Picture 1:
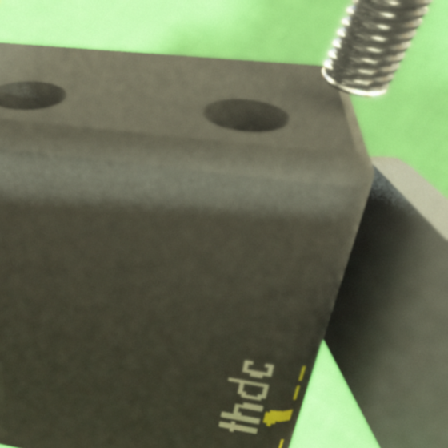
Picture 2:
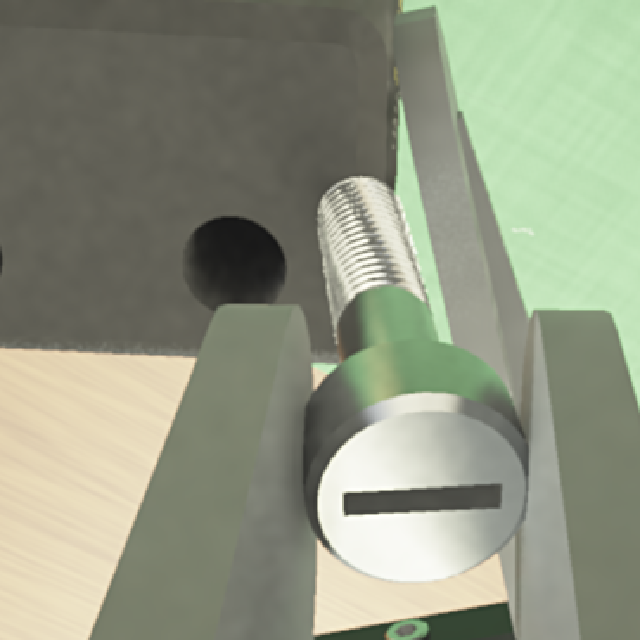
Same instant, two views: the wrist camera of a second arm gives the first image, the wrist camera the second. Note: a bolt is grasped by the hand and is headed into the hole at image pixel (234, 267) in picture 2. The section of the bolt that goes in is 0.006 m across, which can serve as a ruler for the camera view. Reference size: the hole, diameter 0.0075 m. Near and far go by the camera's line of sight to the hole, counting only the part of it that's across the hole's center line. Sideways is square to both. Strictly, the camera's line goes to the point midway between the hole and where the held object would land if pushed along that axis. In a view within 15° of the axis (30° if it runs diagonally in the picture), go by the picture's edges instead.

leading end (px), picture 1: [353, 81]
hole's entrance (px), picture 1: [245, 114]
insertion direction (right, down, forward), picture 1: [0.01, 0.82, 0.57]
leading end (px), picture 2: [359, 216]
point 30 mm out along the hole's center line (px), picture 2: [156, 459]
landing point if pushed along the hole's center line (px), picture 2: [361, 207]
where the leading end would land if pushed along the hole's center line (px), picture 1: [347, 103]
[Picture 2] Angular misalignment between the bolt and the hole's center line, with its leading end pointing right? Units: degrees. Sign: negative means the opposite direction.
-10
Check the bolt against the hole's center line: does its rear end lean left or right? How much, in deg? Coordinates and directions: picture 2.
10° right
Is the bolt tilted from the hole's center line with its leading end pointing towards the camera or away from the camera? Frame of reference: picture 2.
towards
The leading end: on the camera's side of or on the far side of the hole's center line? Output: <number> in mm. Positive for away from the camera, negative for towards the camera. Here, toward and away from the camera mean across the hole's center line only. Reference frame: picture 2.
-7.1
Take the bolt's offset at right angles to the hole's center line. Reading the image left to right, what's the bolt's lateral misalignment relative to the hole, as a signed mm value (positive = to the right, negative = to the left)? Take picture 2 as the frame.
+7.2 mm
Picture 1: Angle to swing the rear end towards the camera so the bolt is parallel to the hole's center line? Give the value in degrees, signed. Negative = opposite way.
-6
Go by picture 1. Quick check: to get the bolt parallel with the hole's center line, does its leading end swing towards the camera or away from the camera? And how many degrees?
6° towards
